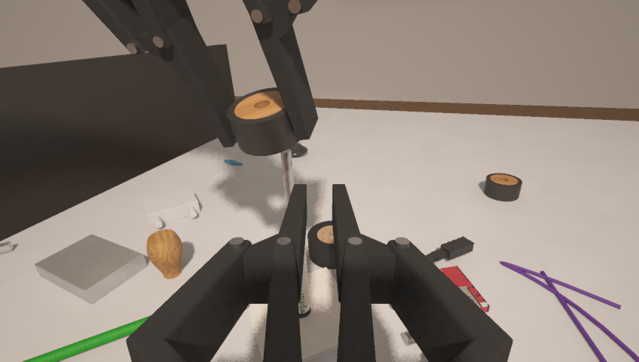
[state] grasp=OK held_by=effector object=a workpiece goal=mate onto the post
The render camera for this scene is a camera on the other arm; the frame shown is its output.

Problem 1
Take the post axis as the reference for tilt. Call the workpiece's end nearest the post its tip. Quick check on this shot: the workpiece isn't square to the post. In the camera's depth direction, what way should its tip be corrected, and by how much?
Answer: Toward the camera, 13.9°
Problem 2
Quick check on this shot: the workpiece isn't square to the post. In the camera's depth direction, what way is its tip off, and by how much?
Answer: Away from the camera, 13.9°
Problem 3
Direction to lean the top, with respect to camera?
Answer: Away from the camera.
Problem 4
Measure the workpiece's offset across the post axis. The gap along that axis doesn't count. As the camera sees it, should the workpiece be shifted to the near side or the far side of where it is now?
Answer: the far side
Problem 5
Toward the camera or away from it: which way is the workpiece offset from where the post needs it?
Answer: Toward
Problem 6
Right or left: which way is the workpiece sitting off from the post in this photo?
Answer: left
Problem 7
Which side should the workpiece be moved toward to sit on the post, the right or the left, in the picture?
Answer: right
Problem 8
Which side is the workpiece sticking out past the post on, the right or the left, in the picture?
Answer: left
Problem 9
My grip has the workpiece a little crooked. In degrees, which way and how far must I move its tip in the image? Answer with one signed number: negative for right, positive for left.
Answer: 9.2°
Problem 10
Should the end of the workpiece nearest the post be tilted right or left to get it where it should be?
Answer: left
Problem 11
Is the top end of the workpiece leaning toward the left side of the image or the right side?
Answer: Left side
